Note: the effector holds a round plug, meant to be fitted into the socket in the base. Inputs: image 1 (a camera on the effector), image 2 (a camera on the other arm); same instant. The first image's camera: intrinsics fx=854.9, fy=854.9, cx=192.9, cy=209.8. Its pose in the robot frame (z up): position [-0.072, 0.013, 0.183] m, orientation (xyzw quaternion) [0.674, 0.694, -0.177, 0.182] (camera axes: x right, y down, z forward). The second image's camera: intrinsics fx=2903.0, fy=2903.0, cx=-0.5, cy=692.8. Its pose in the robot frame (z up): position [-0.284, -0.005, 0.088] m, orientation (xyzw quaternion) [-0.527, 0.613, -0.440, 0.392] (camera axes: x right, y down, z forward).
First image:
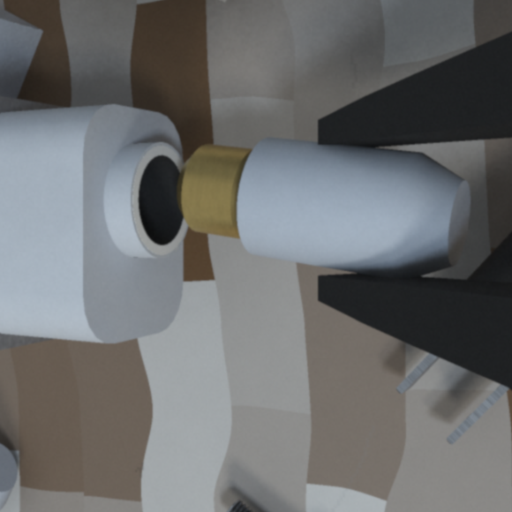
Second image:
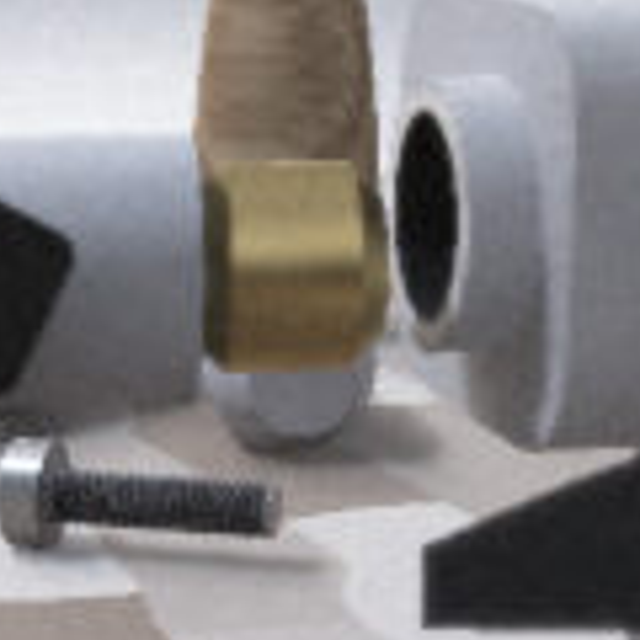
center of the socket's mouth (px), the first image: (162, 200)
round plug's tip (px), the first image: (192, 186)
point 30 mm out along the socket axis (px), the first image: (323, 199)
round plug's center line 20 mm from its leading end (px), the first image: (297, 200)
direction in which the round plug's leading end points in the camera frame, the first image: [-0.86, -0.13, 0.49]
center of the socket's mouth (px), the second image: (425, 216)
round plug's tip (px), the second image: (377, 265)
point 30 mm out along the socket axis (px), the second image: (32, 234)
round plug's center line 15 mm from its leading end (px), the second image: (177, 269)
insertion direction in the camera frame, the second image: [0.99, -0.07, 0.15]
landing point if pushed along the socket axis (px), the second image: (434, 262)
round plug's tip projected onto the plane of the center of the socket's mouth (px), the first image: (171, 186)
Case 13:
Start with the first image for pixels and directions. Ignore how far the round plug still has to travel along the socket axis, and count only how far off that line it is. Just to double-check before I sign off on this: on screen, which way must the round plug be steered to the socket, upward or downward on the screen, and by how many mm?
Downward, 2 mm
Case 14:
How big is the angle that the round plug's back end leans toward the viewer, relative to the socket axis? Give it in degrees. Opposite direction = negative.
0
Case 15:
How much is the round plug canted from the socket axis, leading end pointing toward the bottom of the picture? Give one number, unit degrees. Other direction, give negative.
-8
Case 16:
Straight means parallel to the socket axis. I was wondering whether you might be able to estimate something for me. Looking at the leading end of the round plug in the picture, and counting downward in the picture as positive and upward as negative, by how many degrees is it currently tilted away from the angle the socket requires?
-8°
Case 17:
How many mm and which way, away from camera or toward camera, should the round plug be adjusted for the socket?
3 mm toward the camera.
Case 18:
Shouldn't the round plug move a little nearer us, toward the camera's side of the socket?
Yes
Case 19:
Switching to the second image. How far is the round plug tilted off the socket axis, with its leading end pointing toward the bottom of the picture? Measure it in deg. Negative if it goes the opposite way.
1
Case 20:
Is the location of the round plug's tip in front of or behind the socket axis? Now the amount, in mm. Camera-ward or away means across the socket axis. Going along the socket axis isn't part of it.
in front, 2 mm
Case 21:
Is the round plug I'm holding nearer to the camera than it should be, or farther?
It's nearer than it should be.
